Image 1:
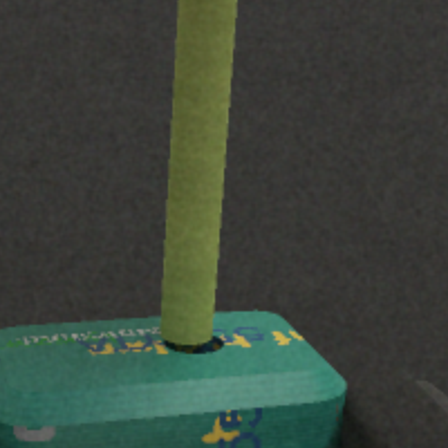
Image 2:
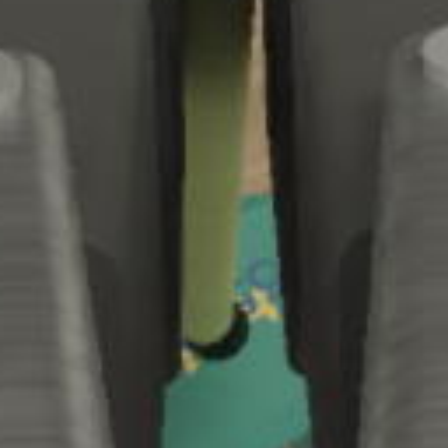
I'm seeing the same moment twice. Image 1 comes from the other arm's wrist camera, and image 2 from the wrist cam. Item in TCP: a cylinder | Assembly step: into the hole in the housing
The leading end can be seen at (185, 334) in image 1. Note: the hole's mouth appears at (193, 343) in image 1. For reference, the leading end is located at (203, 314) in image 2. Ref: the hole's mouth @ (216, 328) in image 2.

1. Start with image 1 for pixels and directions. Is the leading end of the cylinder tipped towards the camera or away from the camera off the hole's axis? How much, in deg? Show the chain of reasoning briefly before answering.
Leading end at (185, 334)
20 mm back along its center line: (202, 82)
If it were straight, that would be at (192, 81)
The difference has a component of 1.1 px towards the camera
At about 1.96 px/mm, that's 1.1 / 1.96 = 0.6 mm
Its rear end leans asin(0.6 / 20) = 2° that way, so its leading end points away from the camera
=> Away, 2°

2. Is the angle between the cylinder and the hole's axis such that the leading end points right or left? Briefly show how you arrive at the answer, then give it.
Leading end at (185, 334)
20 mm back along its center line: (202, 82)
If it were straight, that would be at (192, 81)
The difference has a component of 10.1 px right
At about 13.58 px/mm, that's 10.1 / 13.58 = 0.7 mm
Its rear end leans asin(0.7 / 20) = 2° that way, so its leading end points left
=> Left

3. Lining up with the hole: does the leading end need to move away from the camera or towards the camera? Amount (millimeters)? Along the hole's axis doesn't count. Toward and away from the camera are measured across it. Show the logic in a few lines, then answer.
Image 1: leading end at (185, 334), hole at (193, 343)
Image 2: leading end at (203, 314), hole at (216, 328)
Let g be the gap along the axis, d the offset away from image 1's camera, and s the offset to the right in image 1
s ≈ -0.7 mm
In image 1 it looks 0.6 mm out along the axis: 0.93 g + 0.36 d = 0.6
In image 2 it looks 1.0 mm out along the axis: 0.37 g + 0.91 d + 0.19 s = 1.0
Solving: g = 0.2 mm, d = 1.2 mm
=> Towards, 1.2 mm
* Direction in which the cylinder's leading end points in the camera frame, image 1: [-0.07, 0.92, 0.37]
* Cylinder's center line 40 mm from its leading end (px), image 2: (215, 34)
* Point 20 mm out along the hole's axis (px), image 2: (210, 204)
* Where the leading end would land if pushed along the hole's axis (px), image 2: (203, 316)
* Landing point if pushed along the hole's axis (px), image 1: (185, 337)
